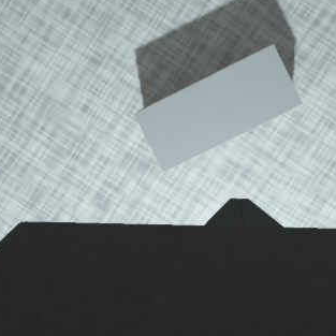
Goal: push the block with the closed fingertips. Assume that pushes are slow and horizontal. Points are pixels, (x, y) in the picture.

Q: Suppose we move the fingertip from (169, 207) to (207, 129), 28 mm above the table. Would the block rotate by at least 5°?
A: Yes.
